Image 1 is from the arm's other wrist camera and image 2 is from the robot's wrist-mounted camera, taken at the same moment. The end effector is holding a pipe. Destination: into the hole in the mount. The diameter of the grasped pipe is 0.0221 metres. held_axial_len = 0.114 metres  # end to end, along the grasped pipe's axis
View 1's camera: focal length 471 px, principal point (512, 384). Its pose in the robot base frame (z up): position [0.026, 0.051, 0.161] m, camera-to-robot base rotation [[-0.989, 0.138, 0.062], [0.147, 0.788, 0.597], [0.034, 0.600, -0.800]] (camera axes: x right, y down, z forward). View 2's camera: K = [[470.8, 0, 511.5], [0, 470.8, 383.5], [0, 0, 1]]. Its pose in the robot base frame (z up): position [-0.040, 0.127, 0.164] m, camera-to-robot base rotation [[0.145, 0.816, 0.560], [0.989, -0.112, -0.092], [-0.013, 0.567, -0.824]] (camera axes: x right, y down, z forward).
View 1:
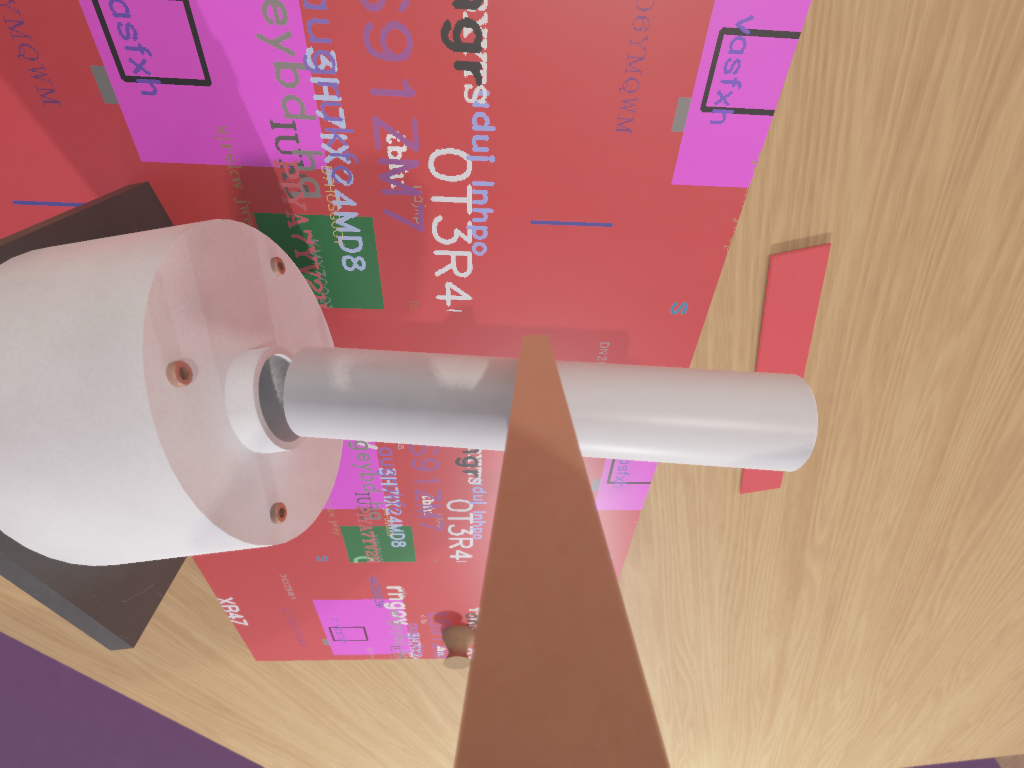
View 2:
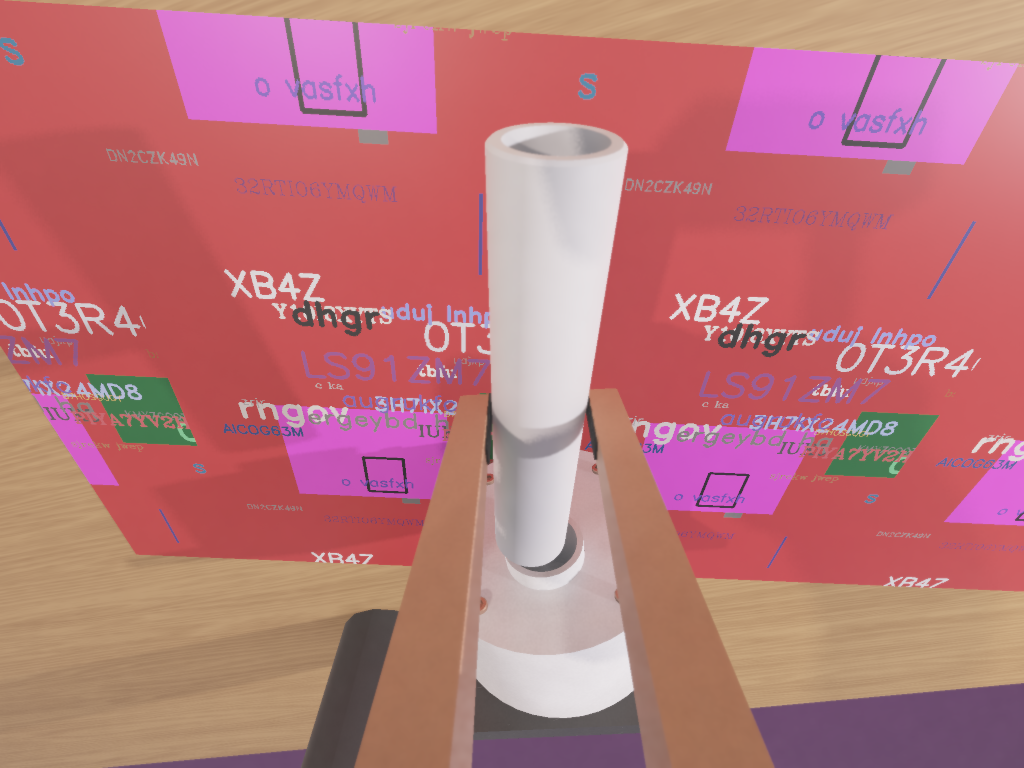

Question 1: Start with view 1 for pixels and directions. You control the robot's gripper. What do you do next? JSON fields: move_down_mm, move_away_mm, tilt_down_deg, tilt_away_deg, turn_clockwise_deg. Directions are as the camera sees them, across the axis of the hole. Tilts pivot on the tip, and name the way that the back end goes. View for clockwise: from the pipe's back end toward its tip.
{"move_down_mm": 0.9, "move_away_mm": 4.3, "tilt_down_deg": -11, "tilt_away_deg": 1, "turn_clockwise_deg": 0}
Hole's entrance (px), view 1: (285, 397)
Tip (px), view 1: (308, 391)
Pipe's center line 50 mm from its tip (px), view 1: (512, 404)
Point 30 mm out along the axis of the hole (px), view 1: (400, 381)
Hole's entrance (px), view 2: (542, 541)
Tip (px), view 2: (530, 533)
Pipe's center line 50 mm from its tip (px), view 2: (537, 424)
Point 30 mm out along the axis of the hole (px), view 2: (531, 477)
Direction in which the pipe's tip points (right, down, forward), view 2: [-0.01, 0.75, 0.67]
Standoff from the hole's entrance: 8.3 mm
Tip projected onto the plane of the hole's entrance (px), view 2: (533, 549)
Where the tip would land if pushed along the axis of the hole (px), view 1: (275, 395)
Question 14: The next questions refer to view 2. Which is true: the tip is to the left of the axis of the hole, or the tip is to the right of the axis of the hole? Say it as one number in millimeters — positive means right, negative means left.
-3.5
